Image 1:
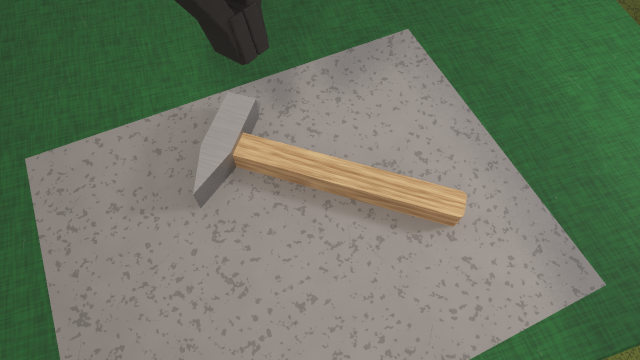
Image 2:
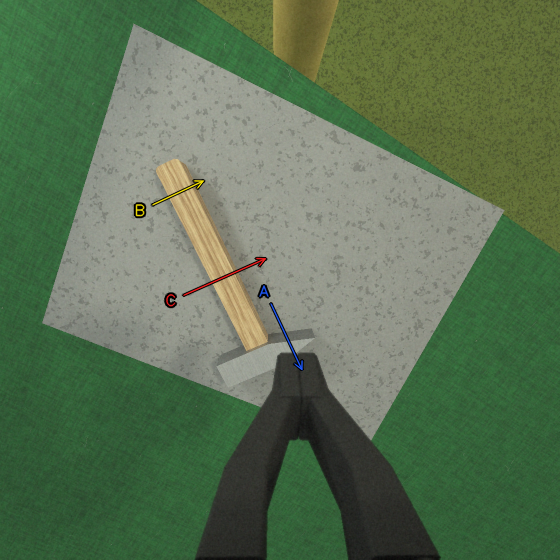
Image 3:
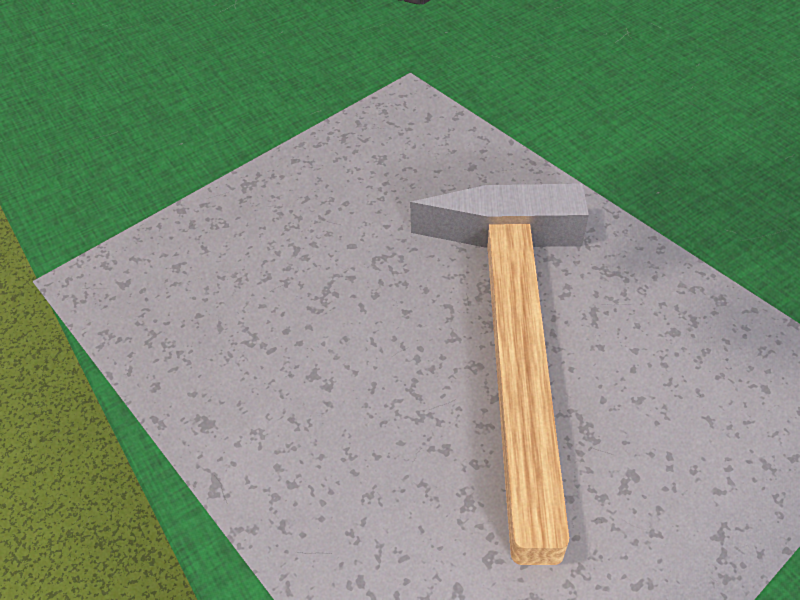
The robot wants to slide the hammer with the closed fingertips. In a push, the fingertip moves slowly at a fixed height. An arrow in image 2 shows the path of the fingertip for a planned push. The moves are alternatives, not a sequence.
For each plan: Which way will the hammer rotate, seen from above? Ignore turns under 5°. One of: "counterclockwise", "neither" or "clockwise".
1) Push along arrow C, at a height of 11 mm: clockwise
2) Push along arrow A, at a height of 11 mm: clockwise
